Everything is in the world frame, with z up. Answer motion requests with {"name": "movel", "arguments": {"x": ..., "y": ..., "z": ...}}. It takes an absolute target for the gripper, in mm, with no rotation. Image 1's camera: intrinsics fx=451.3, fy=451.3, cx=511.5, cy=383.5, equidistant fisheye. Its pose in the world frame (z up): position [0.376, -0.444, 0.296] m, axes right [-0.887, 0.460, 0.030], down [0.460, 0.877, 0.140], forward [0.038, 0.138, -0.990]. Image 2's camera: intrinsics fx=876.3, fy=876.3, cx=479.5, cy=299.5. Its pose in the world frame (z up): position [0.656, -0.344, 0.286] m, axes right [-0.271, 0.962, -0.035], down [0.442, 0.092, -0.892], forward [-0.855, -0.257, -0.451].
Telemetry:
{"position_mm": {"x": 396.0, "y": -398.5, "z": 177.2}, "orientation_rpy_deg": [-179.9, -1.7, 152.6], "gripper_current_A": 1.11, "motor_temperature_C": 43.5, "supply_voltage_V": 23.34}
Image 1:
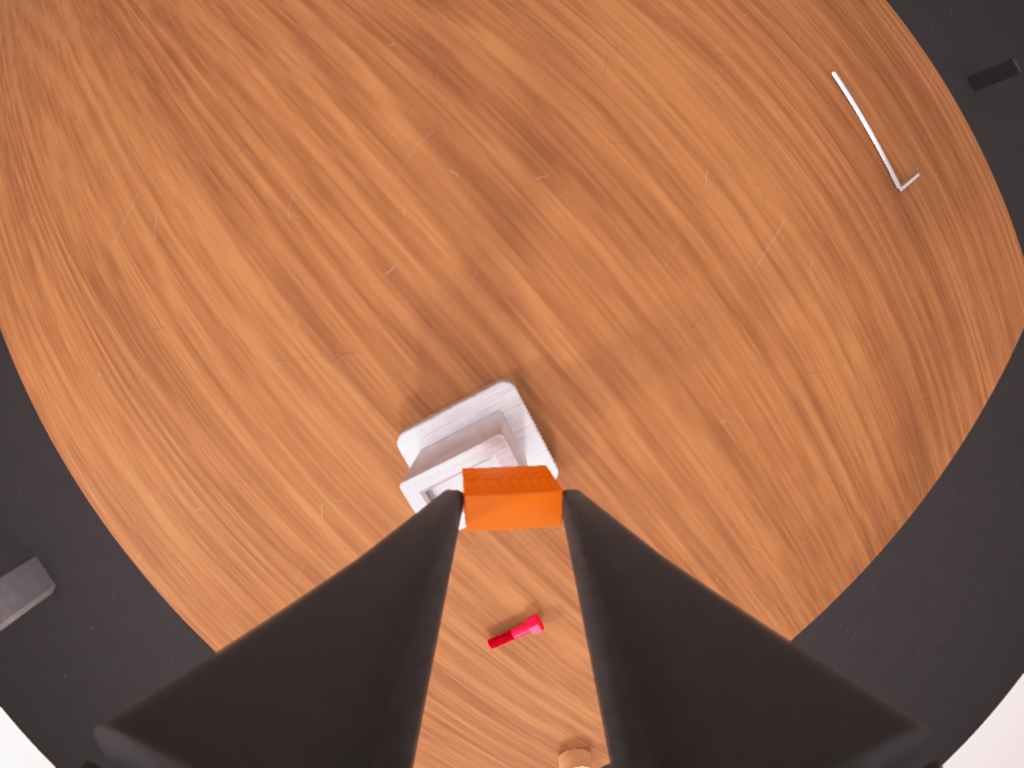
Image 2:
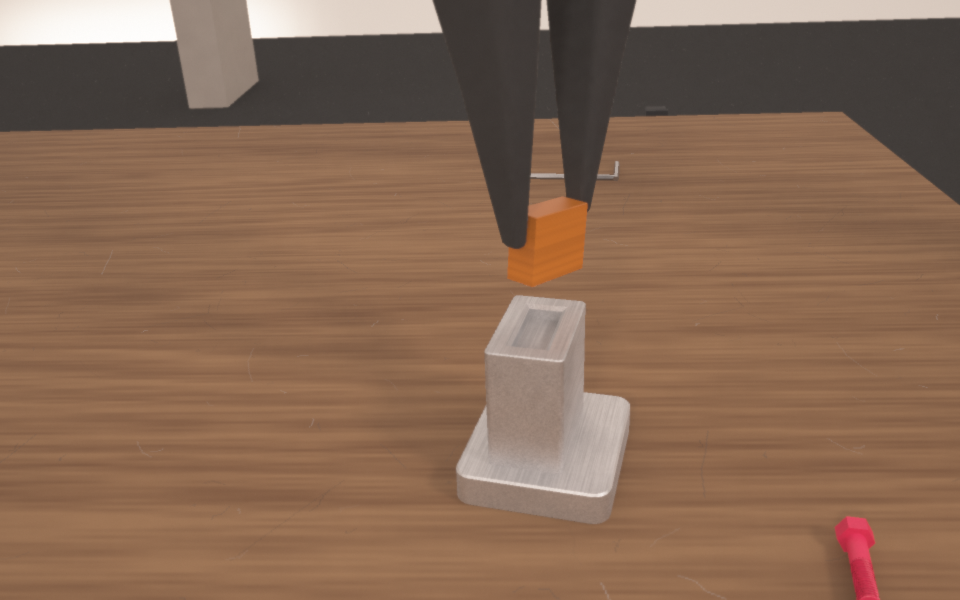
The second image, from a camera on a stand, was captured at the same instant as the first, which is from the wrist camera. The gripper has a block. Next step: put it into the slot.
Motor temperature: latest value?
43.5 C
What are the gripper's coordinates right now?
{"x": 396.0, "y": -398.5, "z": 177.2}
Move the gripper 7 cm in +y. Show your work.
Now at {"x": 396.0, "y": -398.5, "z": 177.2}
Move by {"x": 0.0, "y": 70.0, "z": 0.0}
x: 396.0 + 0.0 = 396.0
y: -398.5 + 70.0 = -328.5
z: 177.2 + 0.0 = 177.2
So: {"name": "movel", "arguments": {"x": 396.0, "y": -328.5, "z": 177.2}}
